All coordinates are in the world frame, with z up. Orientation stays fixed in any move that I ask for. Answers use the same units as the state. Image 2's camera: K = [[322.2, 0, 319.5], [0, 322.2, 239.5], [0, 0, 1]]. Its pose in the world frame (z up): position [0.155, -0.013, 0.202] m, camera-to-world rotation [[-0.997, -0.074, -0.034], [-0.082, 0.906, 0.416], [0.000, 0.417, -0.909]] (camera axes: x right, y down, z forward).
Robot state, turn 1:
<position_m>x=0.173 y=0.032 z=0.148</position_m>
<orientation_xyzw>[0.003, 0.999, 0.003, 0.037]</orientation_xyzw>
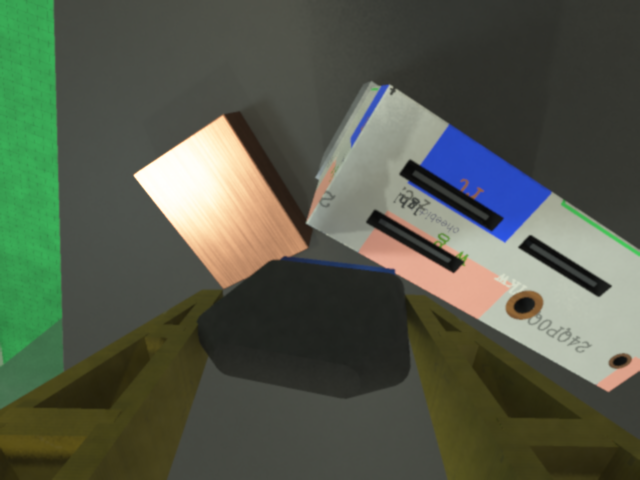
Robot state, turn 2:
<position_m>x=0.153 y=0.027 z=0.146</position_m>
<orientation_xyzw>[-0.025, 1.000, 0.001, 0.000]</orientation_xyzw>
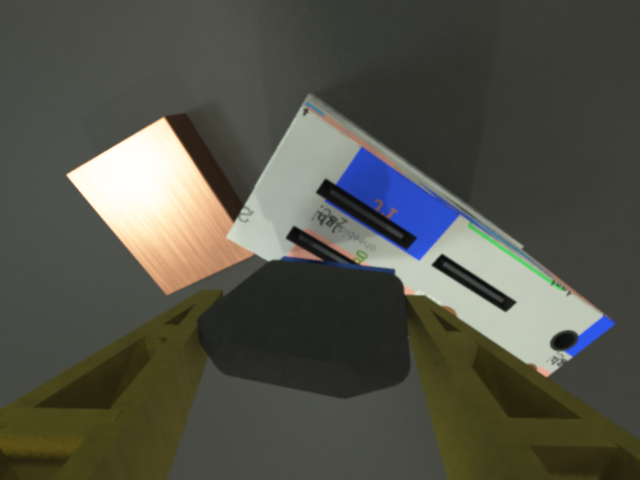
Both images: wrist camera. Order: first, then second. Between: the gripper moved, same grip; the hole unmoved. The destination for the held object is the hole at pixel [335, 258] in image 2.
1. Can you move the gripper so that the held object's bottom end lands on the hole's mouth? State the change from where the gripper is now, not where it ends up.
x=0.000 y=0.000 z=-0.006
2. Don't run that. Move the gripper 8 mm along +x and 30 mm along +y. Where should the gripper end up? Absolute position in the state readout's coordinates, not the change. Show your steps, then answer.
Now at x=0.153 y=0.027 z=0.146
Move by x=0.008 y=0.030 z=0.000
x: 0.153 + 0.008 = 0.161
y: 0.027 + 0.030 = 0.057
z: 0.146 + 0.000 = 0.146
Answer: x=0.161 y=0.057 z=0.146
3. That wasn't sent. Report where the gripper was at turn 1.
x=0.173 y=0.032 z=0.148
